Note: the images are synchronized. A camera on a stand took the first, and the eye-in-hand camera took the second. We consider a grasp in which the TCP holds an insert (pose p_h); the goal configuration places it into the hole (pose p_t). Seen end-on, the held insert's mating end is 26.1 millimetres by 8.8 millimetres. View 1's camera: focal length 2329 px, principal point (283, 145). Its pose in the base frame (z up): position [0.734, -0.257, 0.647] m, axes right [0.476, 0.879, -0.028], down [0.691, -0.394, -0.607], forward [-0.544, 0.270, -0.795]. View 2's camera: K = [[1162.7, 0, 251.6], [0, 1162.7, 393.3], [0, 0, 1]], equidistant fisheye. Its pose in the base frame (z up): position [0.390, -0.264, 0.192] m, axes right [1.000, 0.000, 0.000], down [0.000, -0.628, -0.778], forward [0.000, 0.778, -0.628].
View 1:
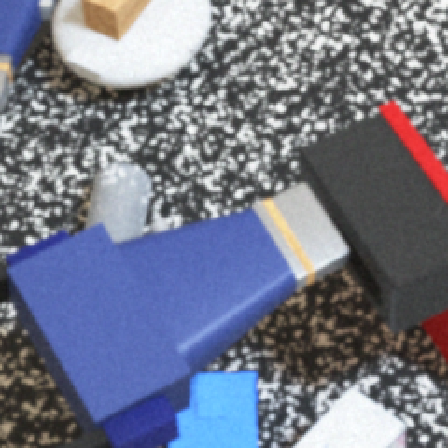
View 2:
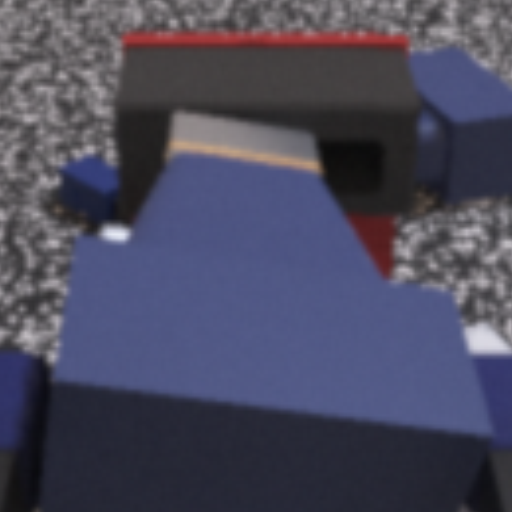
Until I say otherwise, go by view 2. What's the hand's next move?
Roll the insert 11° anticlockwise, as seen from its back end. Move the insert 12.2 mm to the right and 7.1 mm away from the viewer. Then guide it straight in.
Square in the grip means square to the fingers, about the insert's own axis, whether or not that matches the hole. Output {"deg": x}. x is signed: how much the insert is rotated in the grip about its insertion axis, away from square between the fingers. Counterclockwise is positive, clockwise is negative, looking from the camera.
{"deg": -11}
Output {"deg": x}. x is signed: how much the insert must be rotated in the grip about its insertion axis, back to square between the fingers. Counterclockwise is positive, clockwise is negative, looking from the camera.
{"deg": 11}
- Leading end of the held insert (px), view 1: (326, 222)
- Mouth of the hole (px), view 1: (356, 262)
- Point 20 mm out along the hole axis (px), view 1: (295, 290)
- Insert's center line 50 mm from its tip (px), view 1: (175, 299)
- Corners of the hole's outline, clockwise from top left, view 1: (331, 214), (381, 287), (381, 310), (331, 238)
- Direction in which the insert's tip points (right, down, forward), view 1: [0.86, -0.43, 0.27]
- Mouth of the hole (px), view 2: (306, 167)
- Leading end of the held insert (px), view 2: (239, 142)
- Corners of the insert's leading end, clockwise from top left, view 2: (176, 111), (310, 133), (300, 172), (168, 151)
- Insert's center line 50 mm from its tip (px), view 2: (247, 301)
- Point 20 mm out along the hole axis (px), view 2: (311, 220)
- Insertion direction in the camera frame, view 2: [0.00, -0.63, 0.78]
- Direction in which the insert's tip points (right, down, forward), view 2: [-0.03, -0.65, 0.76]
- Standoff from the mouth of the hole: 2.8 mm
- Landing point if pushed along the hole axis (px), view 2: (239, 135)
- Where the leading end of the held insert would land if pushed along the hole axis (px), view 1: (334, 218)
